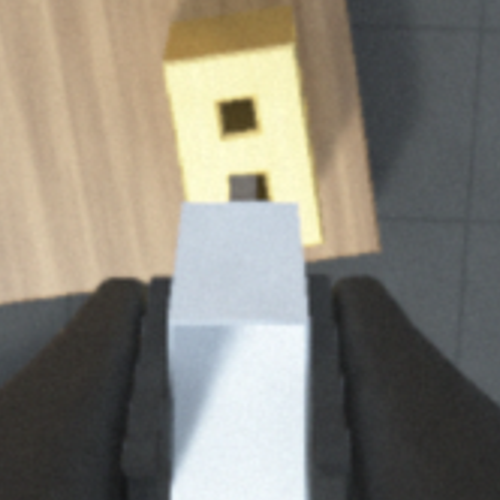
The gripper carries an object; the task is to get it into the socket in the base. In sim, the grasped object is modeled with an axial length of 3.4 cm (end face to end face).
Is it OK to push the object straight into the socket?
No. Roll the object 8.2° anticlockwise, as seen from its rear end. Then slide it straight in.
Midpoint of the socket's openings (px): (244, 155)
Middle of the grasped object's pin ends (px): (243, 228)
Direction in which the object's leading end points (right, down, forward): [0.01, -0.20, 0.98]
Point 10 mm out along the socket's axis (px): (243, 194)
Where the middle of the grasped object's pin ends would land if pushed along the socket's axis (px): (244, 158)
